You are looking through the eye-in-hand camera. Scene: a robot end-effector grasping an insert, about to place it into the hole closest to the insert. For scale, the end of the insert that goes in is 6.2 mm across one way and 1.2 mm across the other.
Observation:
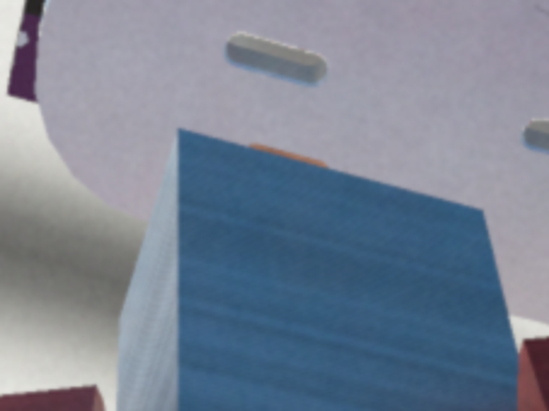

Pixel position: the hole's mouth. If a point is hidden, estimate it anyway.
(276, 60)
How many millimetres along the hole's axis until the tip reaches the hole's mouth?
11.9 mm
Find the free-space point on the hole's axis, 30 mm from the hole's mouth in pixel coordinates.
(300, 320)
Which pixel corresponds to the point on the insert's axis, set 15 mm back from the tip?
(299, 297)
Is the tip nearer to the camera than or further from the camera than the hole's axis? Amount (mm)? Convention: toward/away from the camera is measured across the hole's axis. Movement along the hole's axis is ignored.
0.6 mm further
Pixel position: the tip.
(286, 159)
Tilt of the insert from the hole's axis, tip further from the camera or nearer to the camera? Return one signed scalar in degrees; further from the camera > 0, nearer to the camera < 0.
0
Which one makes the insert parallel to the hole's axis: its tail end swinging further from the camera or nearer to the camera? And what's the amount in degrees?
0 degrees
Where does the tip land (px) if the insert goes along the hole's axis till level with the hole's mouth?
(278, 68)
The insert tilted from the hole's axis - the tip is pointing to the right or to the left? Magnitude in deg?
0 degrees
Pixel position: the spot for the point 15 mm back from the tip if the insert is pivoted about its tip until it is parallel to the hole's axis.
(299, 297)
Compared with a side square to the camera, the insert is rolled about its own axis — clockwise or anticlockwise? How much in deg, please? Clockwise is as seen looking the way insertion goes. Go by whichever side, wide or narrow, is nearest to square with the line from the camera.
23 degrees clockwise
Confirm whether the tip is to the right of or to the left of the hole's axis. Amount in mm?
0.1 mm right
